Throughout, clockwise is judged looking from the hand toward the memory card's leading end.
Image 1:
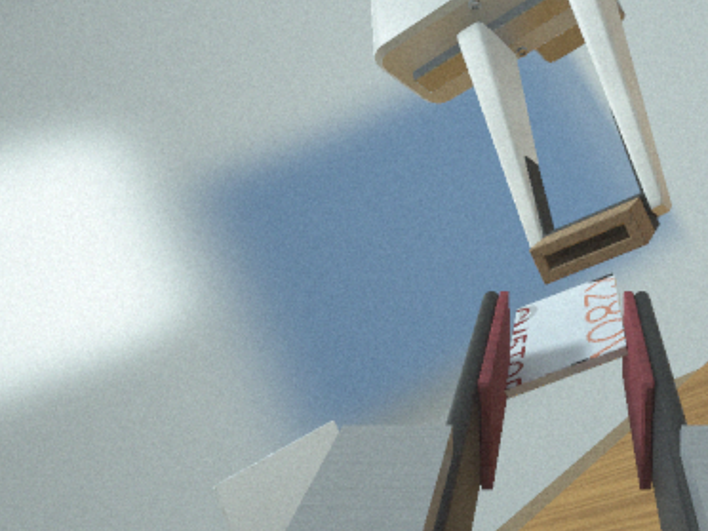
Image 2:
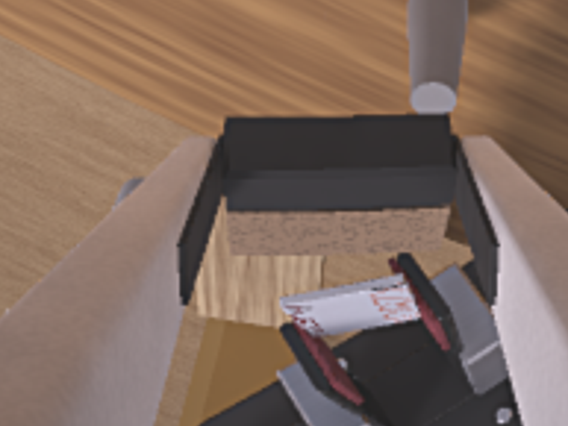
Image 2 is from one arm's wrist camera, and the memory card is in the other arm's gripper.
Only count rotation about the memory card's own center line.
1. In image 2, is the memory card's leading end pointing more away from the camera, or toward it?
Toward
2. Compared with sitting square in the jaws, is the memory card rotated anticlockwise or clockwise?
Anticlockwise
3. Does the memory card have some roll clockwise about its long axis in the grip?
No
